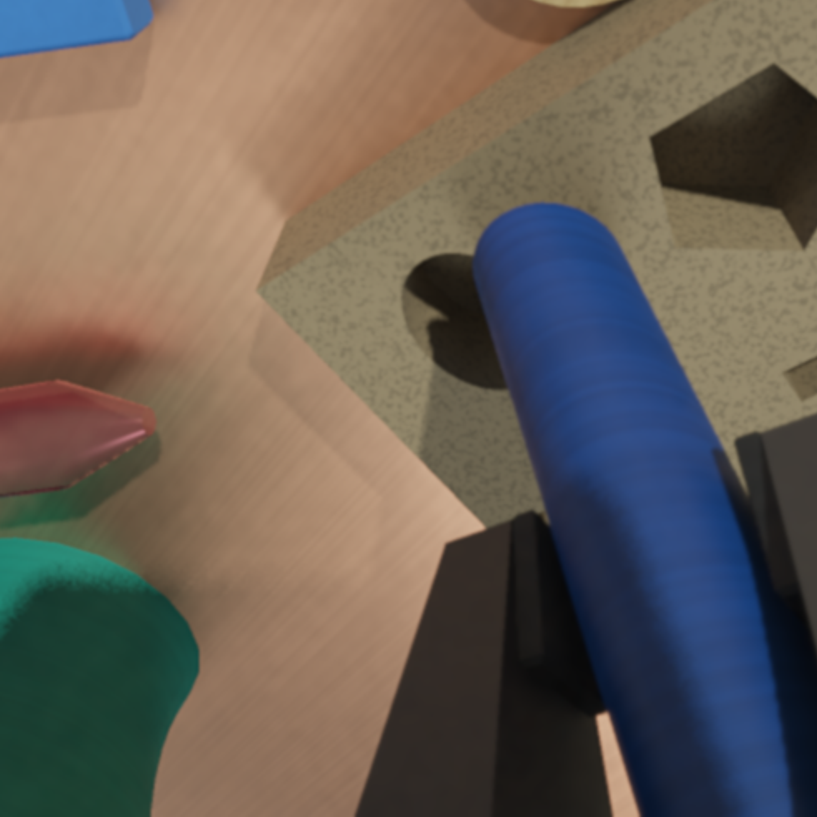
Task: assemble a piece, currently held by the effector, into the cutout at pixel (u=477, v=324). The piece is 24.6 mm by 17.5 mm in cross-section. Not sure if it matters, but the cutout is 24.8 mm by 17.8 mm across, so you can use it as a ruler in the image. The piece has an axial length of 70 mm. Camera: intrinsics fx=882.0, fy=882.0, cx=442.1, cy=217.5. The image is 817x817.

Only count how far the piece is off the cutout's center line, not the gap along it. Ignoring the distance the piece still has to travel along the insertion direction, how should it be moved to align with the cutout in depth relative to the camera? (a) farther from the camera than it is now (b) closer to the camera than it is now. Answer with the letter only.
a
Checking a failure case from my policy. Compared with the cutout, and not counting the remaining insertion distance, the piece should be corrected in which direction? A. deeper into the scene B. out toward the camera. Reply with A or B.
A
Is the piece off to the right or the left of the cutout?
It's off to the right.
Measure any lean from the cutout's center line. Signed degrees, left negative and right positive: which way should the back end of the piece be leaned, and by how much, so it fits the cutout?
-13°
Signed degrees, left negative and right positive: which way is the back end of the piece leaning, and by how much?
+13°
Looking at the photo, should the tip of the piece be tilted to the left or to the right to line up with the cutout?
To the right.
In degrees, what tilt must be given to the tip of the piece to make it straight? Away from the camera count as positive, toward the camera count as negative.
+11°
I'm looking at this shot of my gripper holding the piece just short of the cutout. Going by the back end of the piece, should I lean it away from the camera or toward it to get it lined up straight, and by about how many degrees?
Toward the camera, 11°
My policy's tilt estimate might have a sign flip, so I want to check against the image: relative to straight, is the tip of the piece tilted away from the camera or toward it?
The tip is tilted toward the camera.
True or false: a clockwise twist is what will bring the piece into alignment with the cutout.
False
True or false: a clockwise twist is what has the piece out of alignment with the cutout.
True
